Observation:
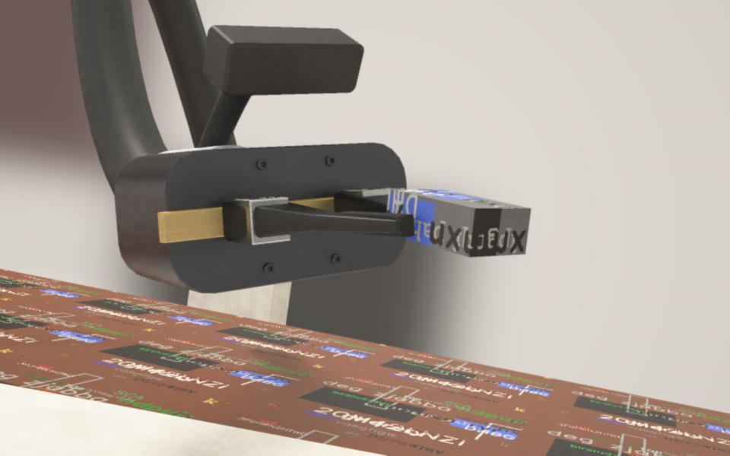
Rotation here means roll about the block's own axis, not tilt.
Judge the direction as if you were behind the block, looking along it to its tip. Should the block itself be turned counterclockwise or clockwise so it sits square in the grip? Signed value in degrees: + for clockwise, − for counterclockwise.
+5
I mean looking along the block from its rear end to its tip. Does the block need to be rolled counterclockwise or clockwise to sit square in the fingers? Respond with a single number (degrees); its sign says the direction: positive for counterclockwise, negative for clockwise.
-5
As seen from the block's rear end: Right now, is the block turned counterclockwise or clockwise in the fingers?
Counterclockwise
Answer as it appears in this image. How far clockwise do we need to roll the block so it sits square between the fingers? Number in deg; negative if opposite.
-5
